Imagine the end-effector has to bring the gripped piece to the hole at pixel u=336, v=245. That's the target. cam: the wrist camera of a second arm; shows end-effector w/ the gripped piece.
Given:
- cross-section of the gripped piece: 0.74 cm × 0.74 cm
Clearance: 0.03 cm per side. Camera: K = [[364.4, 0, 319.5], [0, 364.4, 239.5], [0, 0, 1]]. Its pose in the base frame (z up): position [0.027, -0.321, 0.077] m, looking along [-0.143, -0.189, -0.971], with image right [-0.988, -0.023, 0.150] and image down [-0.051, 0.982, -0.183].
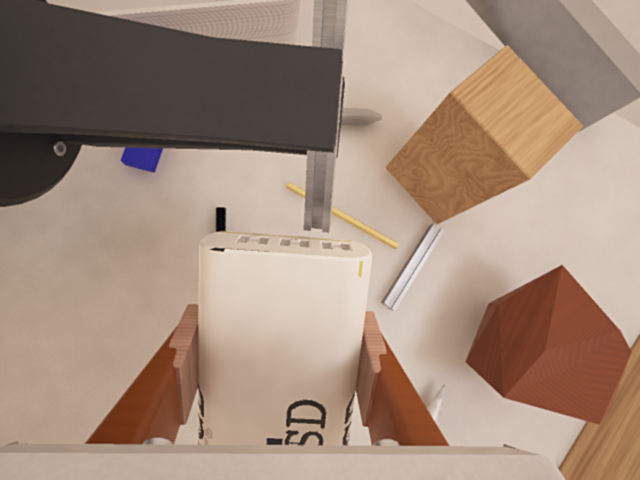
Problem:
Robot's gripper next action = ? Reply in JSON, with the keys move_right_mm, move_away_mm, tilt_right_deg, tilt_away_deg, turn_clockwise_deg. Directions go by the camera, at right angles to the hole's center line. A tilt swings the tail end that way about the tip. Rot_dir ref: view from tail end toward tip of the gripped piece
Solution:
{"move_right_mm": 5.7, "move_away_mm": -7.8, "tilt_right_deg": 1, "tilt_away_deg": 10, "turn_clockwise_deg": -7}

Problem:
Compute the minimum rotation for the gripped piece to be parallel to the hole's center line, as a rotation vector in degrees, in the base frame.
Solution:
[10, -1, -2]

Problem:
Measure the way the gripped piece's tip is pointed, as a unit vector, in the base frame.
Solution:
[-0.04, 0.82, -0.57]

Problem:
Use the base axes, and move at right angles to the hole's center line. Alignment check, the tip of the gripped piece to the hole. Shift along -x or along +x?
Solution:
-x

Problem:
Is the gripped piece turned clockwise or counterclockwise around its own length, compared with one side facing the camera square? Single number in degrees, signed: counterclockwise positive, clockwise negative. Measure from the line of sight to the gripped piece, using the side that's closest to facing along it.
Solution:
-5

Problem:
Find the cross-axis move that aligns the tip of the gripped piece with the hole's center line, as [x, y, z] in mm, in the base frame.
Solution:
[-4.3, 3.7, 7.8]
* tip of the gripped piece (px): [317, 226]
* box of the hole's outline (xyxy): [321, 241, 351, 250]
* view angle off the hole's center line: 75°
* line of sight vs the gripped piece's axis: 68°
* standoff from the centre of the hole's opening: 3.1 mm
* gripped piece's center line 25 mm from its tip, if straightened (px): [325, 139]
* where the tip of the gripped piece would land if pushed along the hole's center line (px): [316, 237]
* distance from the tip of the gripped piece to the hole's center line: 9.7 mm
